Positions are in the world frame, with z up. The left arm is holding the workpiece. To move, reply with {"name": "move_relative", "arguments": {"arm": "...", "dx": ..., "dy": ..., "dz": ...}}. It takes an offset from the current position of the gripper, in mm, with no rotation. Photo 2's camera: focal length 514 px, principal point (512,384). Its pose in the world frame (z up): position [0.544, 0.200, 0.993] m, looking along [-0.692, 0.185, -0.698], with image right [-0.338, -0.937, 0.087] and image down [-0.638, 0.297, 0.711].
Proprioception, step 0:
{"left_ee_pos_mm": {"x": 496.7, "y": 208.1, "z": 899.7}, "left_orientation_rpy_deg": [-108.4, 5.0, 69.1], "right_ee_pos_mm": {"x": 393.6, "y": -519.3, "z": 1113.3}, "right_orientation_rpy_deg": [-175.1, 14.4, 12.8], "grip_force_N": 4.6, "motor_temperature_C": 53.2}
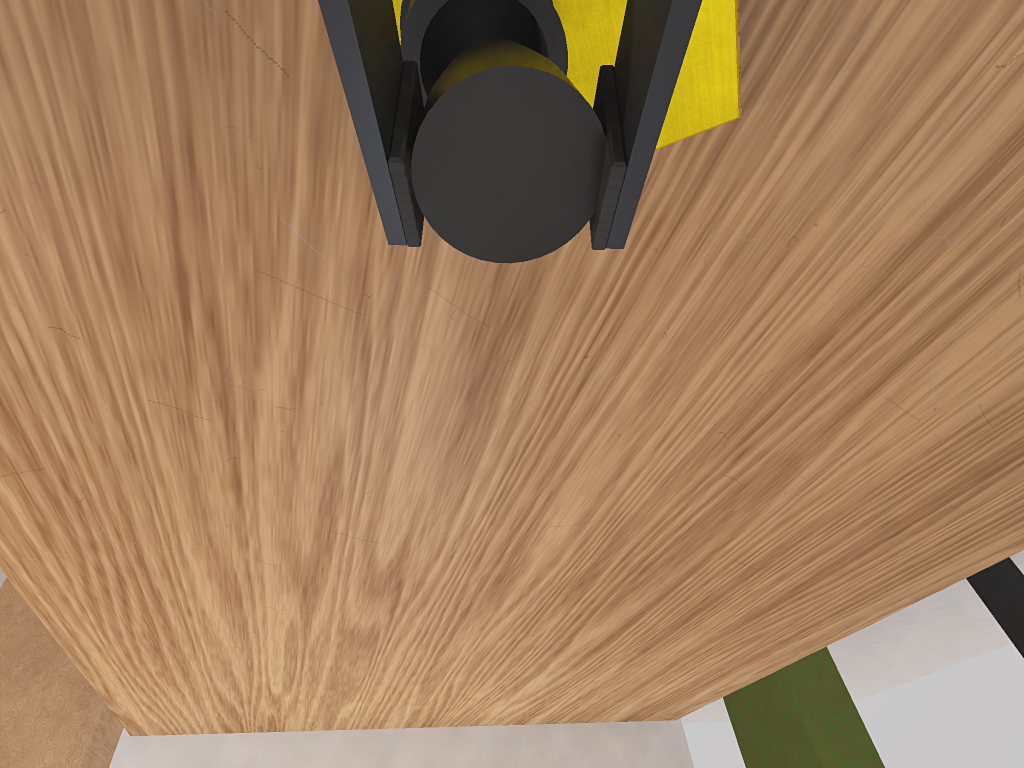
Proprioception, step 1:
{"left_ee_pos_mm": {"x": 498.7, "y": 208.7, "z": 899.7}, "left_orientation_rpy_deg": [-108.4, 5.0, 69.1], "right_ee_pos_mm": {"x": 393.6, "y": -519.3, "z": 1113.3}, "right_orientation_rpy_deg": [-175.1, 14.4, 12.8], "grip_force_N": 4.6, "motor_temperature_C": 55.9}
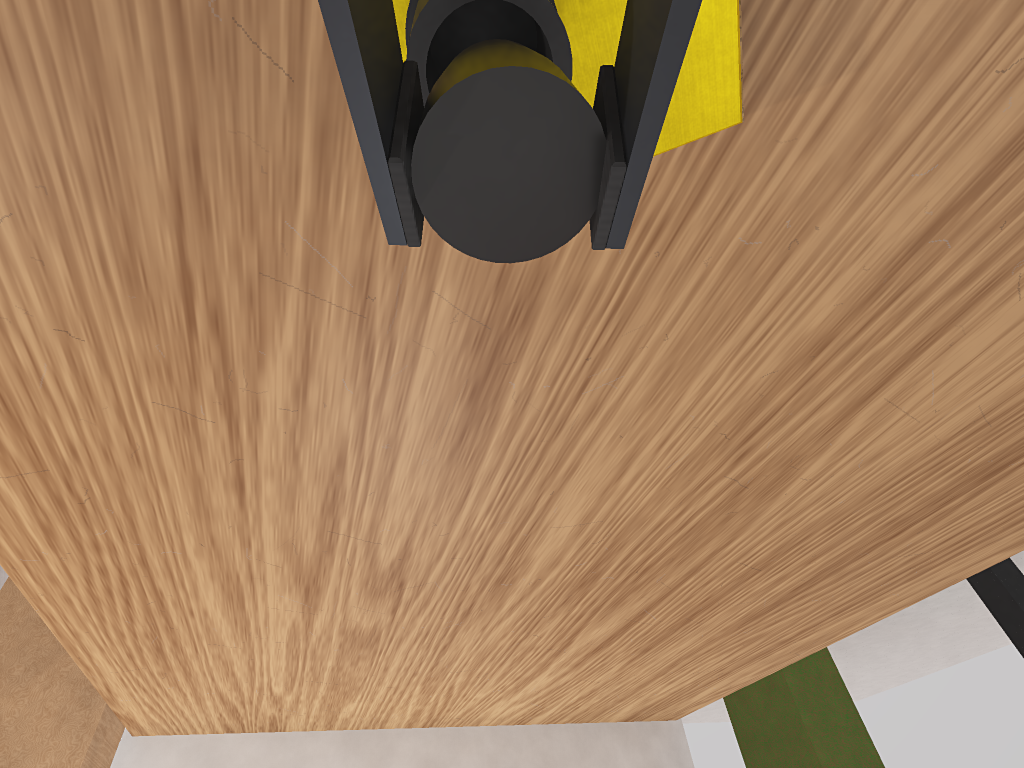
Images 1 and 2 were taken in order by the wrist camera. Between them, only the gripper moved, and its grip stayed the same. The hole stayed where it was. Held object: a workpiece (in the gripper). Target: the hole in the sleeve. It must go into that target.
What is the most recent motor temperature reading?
55.9 C
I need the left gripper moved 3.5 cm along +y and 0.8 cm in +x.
{"name": "move_relative", "arguments": {"arm": "left", "dx": 8.0, "dy": 35.0, "dz": 0.0}}
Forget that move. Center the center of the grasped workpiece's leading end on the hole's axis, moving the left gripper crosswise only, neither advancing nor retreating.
{"name": "move_relative", "arguments": {"arm": "left", "dx": -0.1, "dy": 0.1, "dz": 0.0}}
